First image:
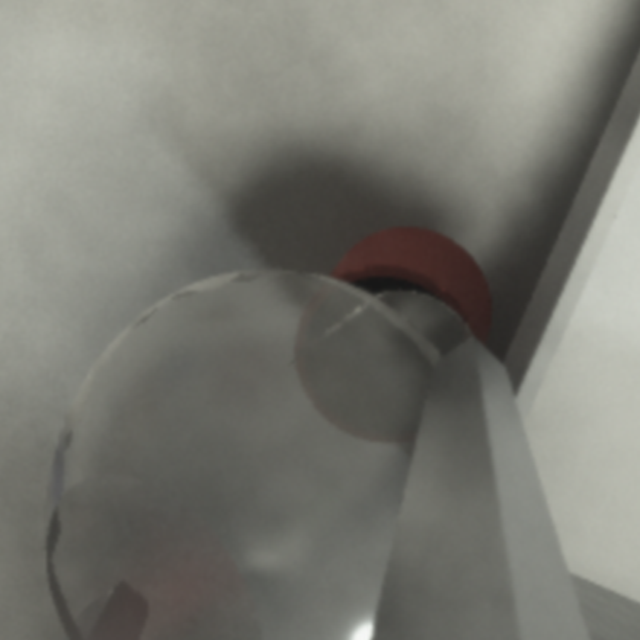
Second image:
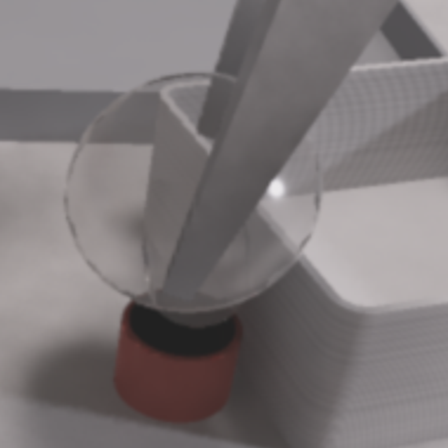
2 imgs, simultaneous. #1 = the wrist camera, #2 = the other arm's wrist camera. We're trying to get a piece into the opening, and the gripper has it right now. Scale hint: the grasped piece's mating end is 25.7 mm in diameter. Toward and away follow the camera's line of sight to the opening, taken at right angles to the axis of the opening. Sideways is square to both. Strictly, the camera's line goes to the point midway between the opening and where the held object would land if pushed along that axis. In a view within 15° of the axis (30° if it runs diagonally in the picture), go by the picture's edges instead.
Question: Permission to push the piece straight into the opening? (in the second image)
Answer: Not yet. Swing the piece's rear end 9 degrees to the right and 19 degrees away from the viewer, pivoting on its tip. Shift the piece 2.7 mm to the left and 6.8 mm toward the viewer. Then push it straight in.
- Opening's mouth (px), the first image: (385, 356)
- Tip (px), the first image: (419, 363)
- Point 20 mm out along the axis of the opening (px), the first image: (354, 415)
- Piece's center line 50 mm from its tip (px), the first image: (193, 568)
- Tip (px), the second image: (199, 287)
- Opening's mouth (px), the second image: (182, 322)
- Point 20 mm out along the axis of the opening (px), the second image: (193, 257)
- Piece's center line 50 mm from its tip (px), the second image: (186, 147)
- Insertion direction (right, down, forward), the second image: [-0.04, 0.77, 0.64]
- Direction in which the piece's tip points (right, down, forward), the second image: [0.19, 0.55, 0.82]
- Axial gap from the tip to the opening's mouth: 6.9 mm
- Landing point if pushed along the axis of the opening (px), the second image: (195, 308)
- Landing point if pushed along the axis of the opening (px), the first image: (426, 345)
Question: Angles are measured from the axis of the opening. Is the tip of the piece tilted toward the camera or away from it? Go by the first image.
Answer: toward
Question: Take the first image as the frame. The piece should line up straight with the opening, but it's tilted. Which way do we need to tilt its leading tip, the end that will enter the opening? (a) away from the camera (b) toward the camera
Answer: a
